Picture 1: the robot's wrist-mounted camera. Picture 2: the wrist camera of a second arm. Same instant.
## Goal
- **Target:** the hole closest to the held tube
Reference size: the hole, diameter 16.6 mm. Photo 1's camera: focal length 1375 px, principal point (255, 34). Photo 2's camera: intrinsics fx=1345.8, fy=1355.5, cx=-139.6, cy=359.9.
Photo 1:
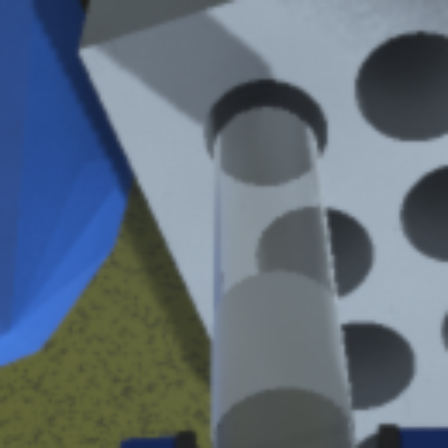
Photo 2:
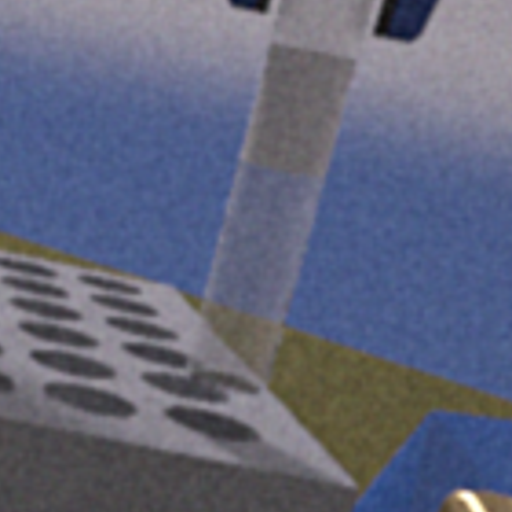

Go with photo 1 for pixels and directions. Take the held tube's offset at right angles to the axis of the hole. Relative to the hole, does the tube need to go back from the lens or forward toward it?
Back from the lens, 2.7 mm.
